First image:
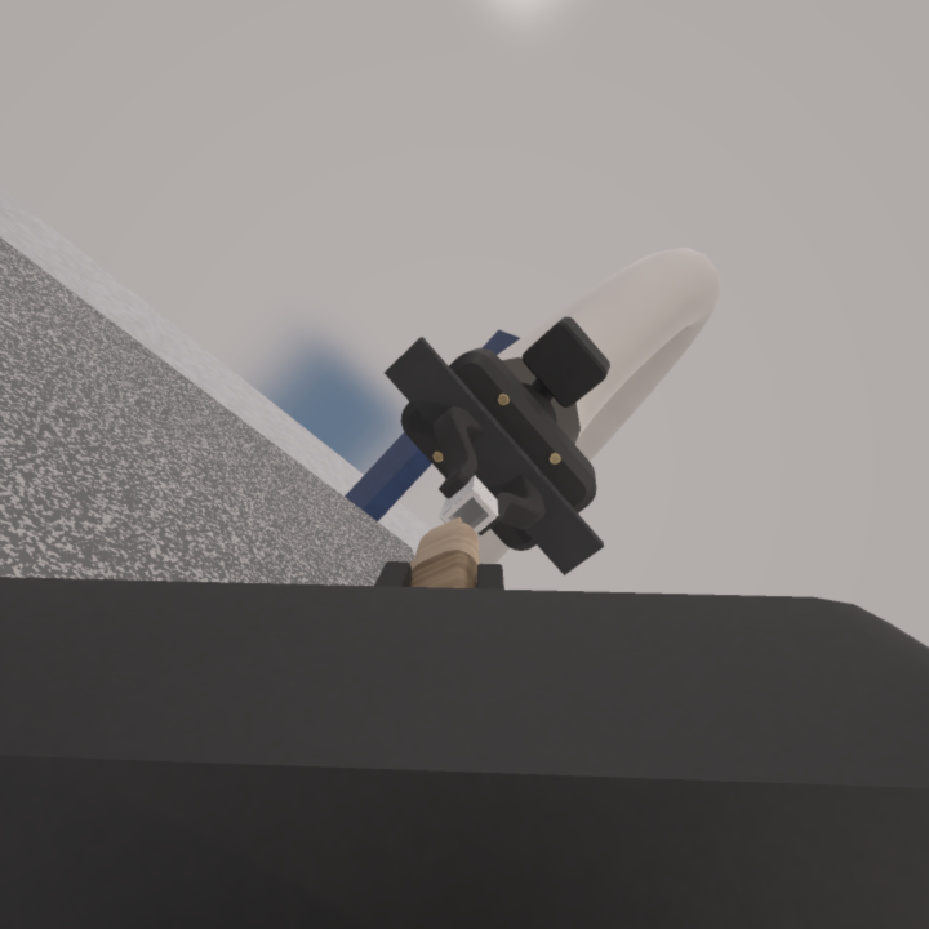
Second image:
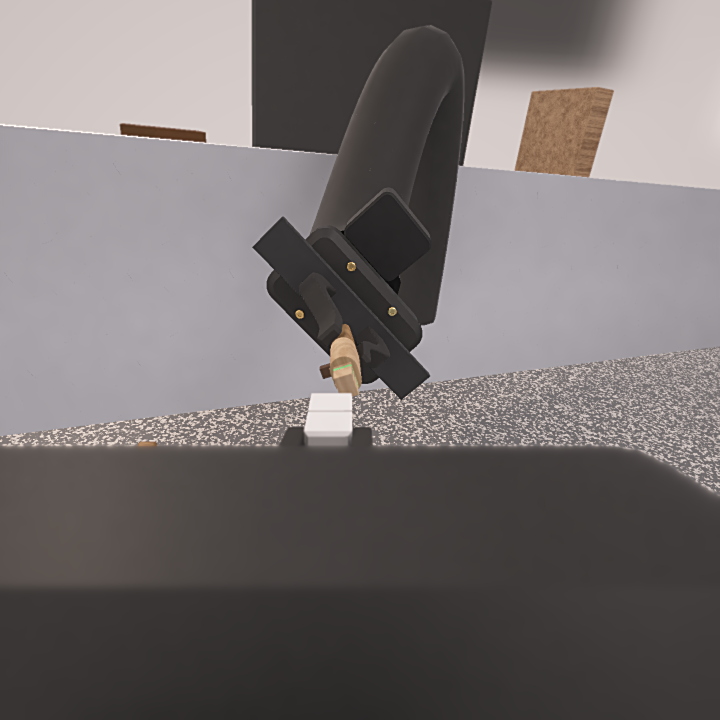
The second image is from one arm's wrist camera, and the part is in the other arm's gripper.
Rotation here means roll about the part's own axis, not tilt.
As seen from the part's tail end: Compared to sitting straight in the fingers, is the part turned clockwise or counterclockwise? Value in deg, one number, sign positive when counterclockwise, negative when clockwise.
+25
